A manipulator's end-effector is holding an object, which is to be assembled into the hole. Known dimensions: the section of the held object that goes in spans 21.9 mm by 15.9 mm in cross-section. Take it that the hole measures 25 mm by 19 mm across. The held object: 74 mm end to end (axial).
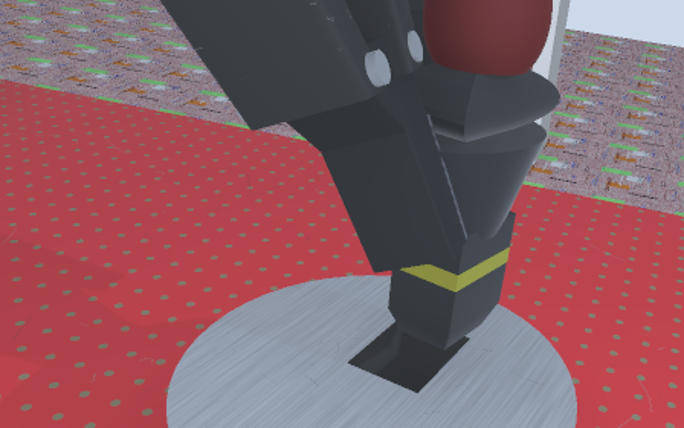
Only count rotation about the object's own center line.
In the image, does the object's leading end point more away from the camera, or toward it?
away

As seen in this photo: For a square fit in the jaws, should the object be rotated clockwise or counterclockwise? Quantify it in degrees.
counterclockwise, 17°
